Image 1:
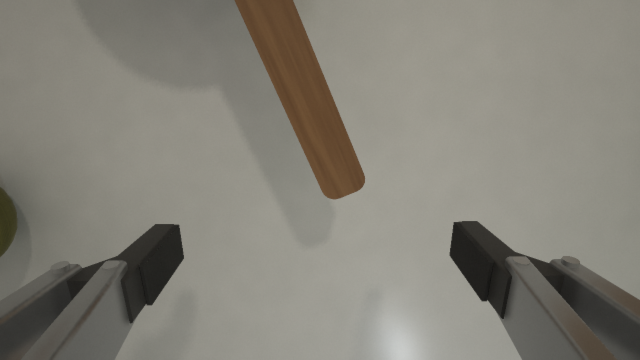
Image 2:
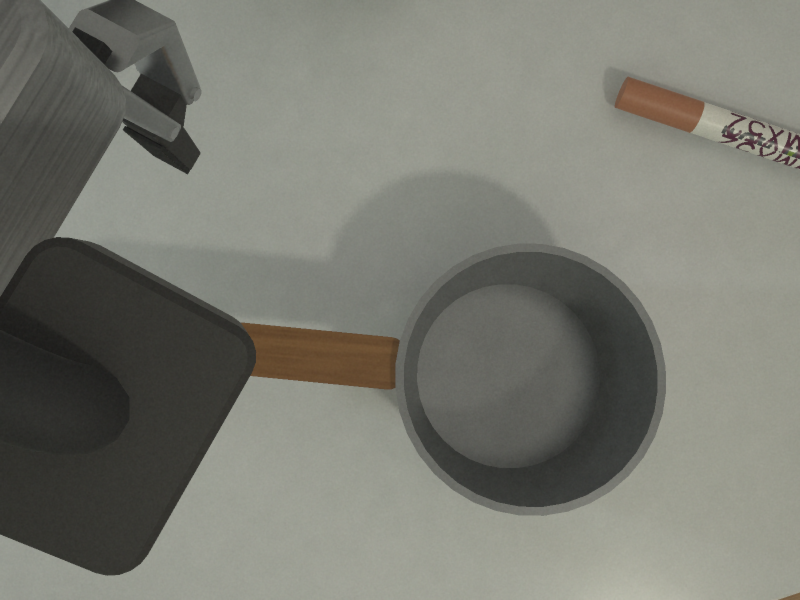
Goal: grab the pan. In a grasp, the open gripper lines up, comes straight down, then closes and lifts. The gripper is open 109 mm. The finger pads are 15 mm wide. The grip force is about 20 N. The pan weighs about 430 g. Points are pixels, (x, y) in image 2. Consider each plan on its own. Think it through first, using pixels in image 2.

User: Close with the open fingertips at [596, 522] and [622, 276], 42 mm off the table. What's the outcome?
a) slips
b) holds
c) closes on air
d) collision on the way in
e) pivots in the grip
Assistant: Way in: clear.
The fingers overlap it by 22 mm from their tips.
They meet a corner or a slope.
That's too steep for friction to hold.
Answer: a

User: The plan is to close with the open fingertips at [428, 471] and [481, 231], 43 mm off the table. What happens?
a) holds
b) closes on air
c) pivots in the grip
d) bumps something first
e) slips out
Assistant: Way in: a finger hits the pan at [447, 483].
Answer: d
